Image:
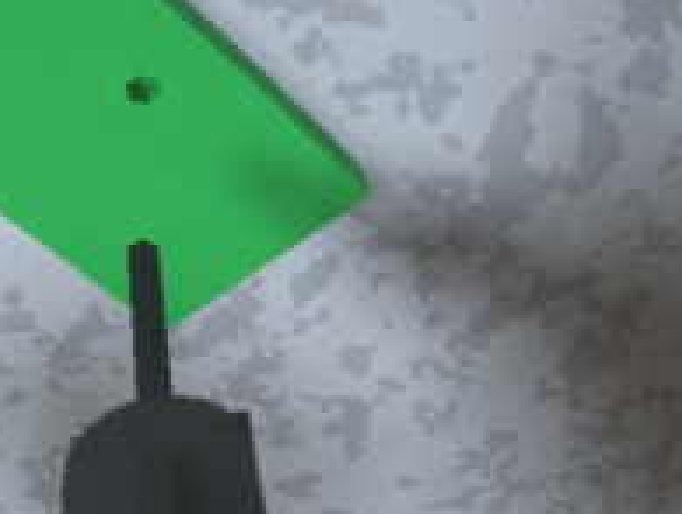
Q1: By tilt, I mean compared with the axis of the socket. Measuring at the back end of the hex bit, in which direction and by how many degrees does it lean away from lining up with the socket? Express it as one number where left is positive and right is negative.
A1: -3°
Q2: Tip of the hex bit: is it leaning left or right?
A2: Left.
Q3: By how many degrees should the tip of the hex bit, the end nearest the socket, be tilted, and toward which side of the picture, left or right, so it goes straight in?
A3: 3° to the right
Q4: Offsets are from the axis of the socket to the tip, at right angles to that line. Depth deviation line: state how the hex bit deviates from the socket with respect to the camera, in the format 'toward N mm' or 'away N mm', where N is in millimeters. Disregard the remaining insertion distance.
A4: away 2.7 mm
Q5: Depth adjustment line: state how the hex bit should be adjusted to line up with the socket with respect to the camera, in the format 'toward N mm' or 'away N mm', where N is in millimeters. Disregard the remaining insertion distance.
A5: toward 2.7 mm
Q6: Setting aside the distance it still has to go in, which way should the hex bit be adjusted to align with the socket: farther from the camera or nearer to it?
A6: Nearer
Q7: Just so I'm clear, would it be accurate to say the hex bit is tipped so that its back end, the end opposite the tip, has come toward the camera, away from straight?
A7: Yes
